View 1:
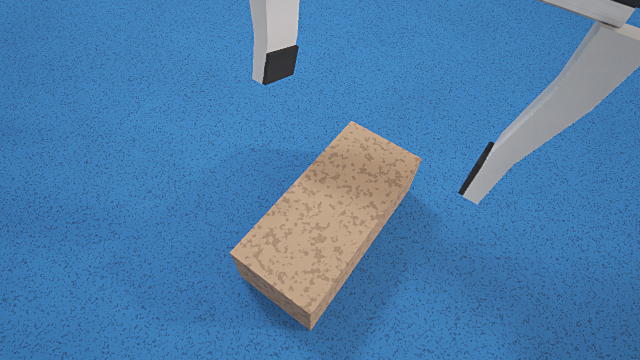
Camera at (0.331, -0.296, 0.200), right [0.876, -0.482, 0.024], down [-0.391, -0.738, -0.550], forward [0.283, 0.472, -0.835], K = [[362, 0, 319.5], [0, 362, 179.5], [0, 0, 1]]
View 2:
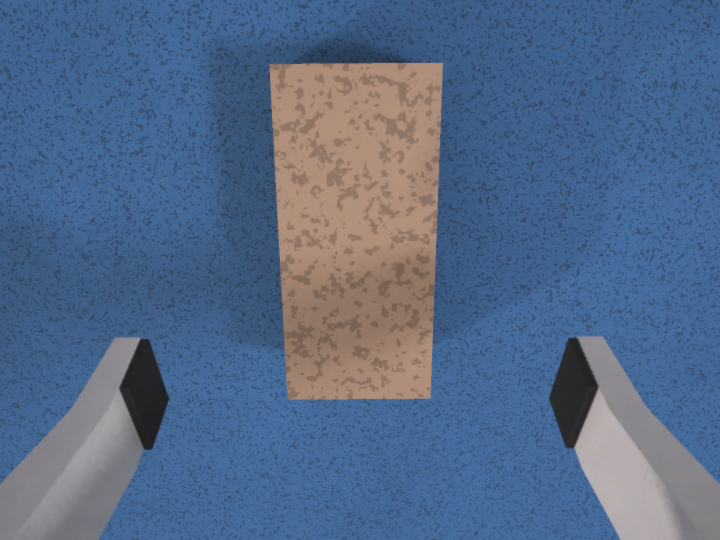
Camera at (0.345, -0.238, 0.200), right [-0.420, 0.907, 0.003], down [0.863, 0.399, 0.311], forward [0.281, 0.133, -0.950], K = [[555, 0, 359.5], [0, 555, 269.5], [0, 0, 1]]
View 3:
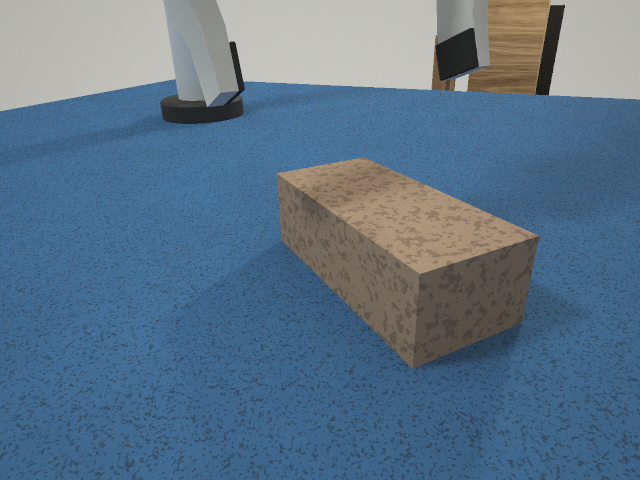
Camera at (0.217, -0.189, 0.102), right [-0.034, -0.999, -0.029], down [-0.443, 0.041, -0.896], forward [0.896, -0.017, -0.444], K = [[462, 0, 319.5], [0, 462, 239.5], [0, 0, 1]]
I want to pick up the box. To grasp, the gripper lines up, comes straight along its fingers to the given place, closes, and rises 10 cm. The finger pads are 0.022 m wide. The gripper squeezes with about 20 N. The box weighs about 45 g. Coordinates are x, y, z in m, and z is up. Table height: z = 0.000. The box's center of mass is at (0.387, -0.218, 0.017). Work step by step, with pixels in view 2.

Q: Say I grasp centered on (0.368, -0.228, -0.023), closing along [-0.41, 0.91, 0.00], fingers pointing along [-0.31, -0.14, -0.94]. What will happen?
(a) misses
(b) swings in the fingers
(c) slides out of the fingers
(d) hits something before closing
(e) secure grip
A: Open fingertips: (230, 153) and (481, 155)
Their height above the table: -0.023 m
Way in: a finger hits the table at (496, 216).
Answer: d
